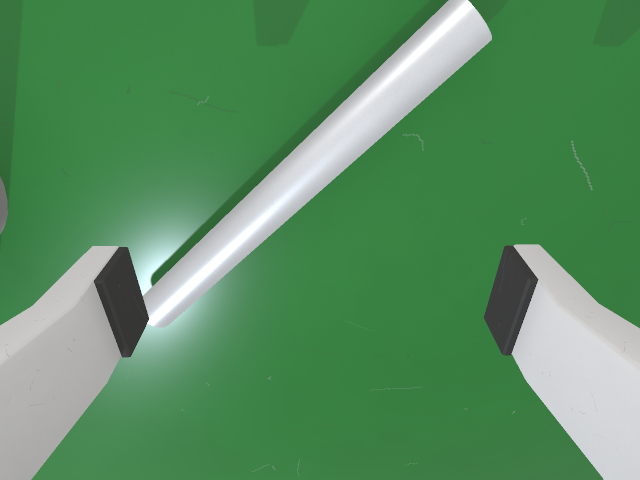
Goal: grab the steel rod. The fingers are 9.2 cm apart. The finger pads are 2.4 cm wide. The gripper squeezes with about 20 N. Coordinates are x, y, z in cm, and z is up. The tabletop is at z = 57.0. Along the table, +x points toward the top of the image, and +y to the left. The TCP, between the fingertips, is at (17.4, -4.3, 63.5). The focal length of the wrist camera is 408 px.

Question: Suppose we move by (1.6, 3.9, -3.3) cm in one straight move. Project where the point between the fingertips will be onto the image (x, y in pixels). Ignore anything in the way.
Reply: (189, 175)

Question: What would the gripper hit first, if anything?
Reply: Nothing
